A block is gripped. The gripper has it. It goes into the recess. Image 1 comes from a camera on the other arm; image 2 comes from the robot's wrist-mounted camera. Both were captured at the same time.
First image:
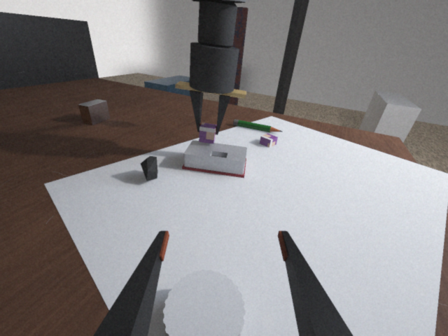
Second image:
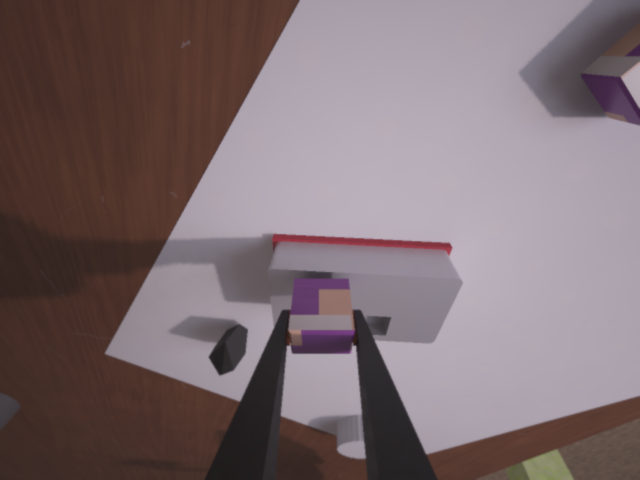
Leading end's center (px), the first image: (207, 141)
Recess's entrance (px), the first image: (219, 154)
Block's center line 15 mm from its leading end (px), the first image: (207, 133)
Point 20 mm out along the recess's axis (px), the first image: (219, 142)
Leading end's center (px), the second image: (321, 289)
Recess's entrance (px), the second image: (365, 325)
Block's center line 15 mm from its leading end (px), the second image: (321, 314)
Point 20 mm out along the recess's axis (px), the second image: (369, 358)
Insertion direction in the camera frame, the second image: [0.04, -0.58, 0.82]
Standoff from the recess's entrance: 5 mm
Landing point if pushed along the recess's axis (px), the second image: (322, 281)
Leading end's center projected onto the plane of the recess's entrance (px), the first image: (207, 143)
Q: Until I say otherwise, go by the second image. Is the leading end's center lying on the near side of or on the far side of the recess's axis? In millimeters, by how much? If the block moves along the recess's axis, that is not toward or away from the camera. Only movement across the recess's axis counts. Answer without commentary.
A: 37 mm to the near side
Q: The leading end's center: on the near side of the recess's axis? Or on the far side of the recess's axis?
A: Near side
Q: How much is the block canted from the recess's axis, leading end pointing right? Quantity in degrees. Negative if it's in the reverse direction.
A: -2
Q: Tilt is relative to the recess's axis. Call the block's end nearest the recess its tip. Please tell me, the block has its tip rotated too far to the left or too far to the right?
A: Too far to the left.
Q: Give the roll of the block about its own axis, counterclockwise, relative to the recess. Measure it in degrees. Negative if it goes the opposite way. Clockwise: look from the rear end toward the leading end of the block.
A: 2
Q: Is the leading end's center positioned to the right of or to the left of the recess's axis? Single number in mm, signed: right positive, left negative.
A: -23
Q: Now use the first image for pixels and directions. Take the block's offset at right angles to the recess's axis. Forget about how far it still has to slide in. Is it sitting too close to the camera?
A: No
